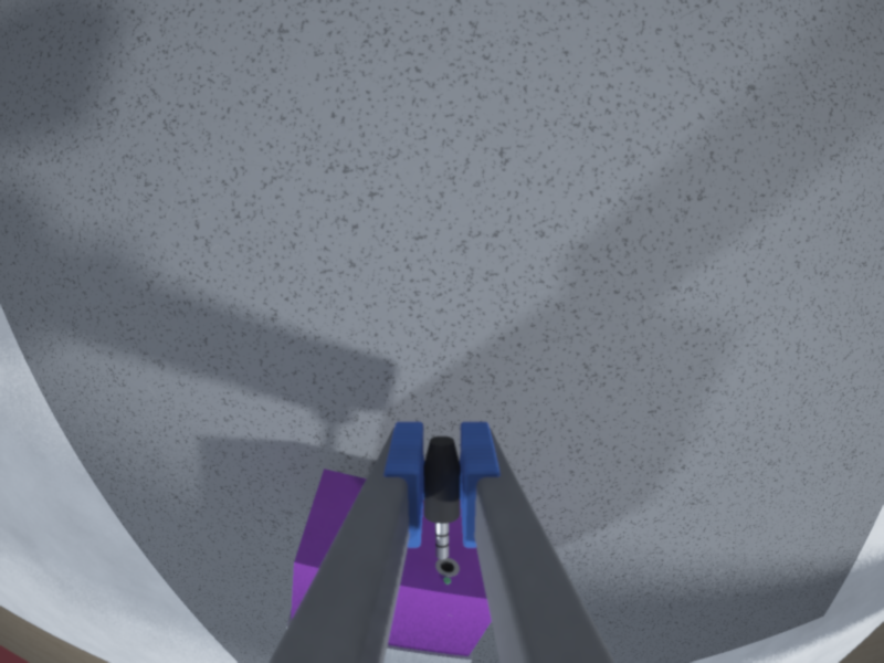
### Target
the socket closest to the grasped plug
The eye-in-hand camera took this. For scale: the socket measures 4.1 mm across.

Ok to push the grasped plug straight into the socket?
No. Swing the grasped plug's tail end 17° right and 10° toward the camera, pivoting on its tip. Move the grasped plug 2.5 mm right and 1.4 mm away from the camera. Then push it straight in.
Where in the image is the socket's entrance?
(447, 567)
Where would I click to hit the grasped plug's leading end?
(441, 556)
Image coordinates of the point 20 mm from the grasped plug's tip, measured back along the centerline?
(441, 494)
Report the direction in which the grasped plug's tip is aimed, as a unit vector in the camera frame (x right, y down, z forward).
[0.00, 0.98, 0.20]
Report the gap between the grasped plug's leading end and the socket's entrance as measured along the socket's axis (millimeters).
5.0 mm
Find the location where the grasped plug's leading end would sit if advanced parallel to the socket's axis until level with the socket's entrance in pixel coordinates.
(437, 567)
